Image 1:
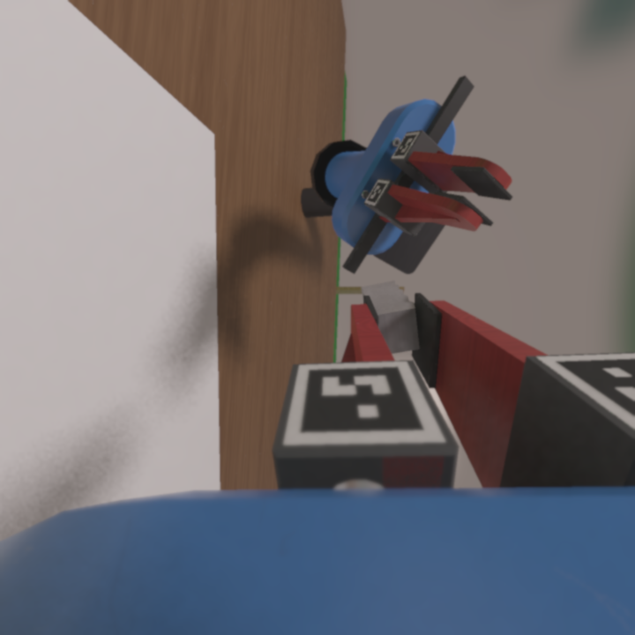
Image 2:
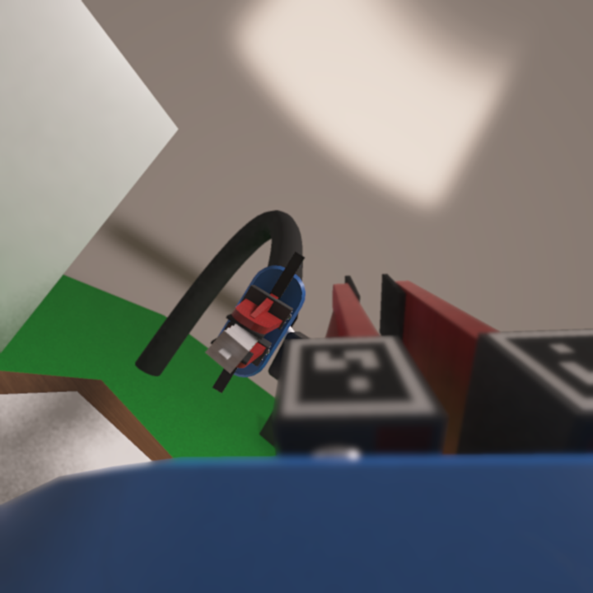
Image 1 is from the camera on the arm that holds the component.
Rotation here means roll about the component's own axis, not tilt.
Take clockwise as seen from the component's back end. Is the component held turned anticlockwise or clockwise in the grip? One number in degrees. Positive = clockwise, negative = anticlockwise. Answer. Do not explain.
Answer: -8.6
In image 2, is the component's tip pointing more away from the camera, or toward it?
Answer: toward
